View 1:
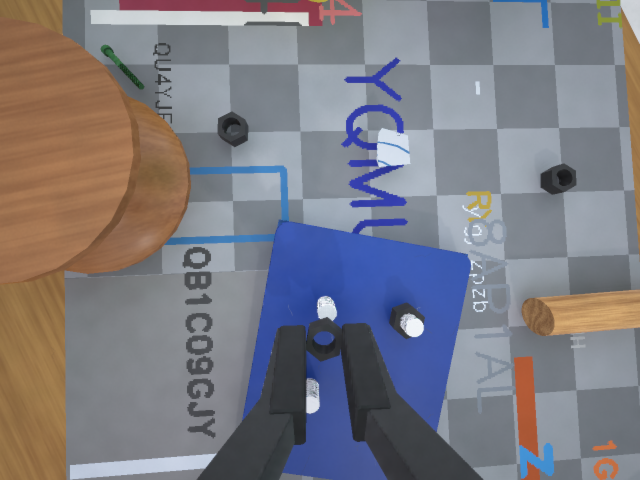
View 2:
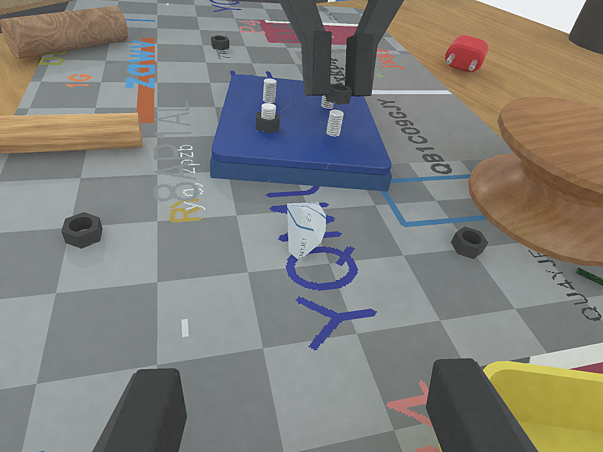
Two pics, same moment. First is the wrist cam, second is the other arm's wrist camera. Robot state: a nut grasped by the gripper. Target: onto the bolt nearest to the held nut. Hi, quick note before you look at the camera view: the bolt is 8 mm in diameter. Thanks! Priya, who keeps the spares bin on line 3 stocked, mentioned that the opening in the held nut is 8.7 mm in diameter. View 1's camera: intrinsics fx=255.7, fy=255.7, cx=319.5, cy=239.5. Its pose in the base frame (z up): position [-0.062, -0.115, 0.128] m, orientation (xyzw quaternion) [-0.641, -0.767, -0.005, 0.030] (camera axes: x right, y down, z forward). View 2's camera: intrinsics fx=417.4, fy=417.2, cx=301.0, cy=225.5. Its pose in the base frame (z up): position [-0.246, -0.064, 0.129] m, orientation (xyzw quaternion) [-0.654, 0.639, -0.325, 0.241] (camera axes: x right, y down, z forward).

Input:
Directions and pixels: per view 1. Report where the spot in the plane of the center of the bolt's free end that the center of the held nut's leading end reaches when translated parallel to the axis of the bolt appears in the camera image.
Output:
(323, 330)

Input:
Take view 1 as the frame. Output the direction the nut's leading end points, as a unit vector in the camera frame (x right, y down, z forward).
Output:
[-0.01, -0.08, 1.00]

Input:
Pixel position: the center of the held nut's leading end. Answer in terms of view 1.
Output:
(323, 334)

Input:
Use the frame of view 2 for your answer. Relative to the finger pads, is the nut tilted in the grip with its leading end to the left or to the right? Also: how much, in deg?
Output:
left, 1.9°

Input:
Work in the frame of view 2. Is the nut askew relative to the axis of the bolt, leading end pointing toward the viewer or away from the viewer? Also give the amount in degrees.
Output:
toward, 2.5°

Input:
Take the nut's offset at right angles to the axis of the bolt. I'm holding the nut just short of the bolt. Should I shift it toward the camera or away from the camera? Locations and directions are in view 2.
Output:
I should shift it toward the camera.

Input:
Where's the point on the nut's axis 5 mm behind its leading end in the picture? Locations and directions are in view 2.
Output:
(338, 91)

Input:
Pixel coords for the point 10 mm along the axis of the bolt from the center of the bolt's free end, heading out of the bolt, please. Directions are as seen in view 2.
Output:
(339, 94)

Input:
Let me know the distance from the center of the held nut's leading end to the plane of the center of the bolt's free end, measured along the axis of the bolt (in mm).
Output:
4.1 mm

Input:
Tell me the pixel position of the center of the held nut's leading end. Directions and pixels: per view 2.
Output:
(337, 100)

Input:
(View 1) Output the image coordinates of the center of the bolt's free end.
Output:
(327, 313)

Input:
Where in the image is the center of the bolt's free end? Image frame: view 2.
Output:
(336, 112)

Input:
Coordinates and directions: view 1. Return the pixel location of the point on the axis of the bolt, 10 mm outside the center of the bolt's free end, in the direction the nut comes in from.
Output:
(329, 322)

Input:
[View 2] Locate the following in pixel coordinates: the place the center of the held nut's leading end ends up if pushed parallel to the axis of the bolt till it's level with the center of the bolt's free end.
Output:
(335, 107)
